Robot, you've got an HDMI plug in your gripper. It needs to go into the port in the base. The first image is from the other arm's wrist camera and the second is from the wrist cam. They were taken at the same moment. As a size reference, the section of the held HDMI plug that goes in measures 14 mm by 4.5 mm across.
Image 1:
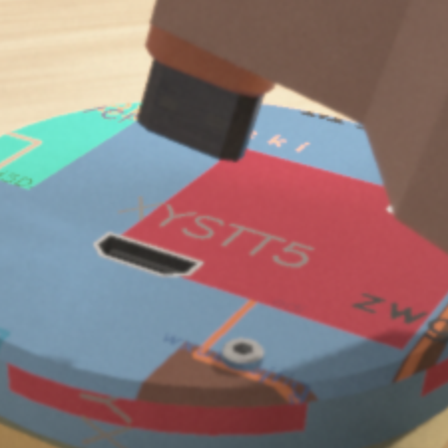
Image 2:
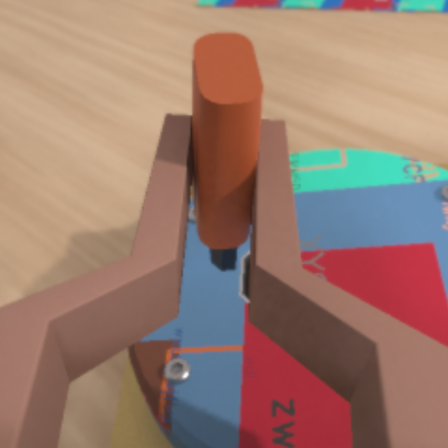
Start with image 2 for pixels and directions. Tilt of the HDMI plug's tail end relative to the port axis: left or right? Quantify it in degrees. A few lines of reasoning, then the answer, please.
Leading end at [219, 240]
30 mm back along its center line: [223, 139]
If it were straight, that would be at [187, 119]
The difference has a component of 30.7 px right
At about 5.96 px/mm, that's 30.7 / 5.96 = 5.2 mm
Its tail end leans asin(5.2 / 30) = 10° that way, so its leading end points left
Answer: right, 10 degrees
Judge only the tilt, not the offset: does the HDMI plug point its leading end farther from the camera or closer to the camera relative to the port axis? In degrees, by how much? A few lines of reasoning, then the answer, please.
If it were straight, the HDMI plug would be seen about 45° from end-on
It's seen about 33° from end-on
Its tail end leans 45 - 33 = 12° closer to the camera, so its leading end points farther from the camera
Answer: farther, 12 degrees
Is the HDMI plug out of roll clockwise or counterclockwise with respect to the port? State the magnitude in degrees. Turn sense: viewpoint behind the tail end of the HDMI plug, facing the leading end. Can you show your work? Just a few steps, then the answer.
Across its leading end, its midline runs from [207, 241] to [230, 239]
Matched to the port, that would run from [207, 239] to [230, 241]
So it's rolled about 11° counterclockwise
Answer: counterclockwise, 11 degrees
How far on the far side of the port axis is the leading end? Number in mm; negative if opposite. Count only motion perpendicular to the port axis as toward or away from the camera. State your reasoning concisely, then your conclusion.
Image 2: leading end at [219, 240], port at [254, 275]
Image 1: leading end at [187, 141], port at [143, 256]
Let g be the gap along the axis, d the offset away from image 2's camera, and s the offset to the right in image 2
s ≈ -5.5 mm
In image 2 it looks 8.0 mm out along the axis: 0.66 g + 0.75 d + 0.02 s = 8.0
In image 1 it looks 5.4 mm across the axis (right is positive): -0.95 d + 0.33 s = 5.4
Solving: g = 20.9 mm, d = -7.6 mm
Answer: -7.6
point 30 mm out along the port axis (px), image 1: [144, 44]
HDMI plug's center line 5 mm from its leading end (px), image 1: [199, 103]
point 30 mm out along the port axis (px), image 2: [231, 174]
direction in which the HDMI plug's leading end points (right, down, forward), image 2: [-0.01, 0.69, 0.72]
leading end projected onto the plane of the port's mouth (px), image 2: [236, 307]
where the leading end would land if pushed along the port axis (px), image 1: [182, 285]
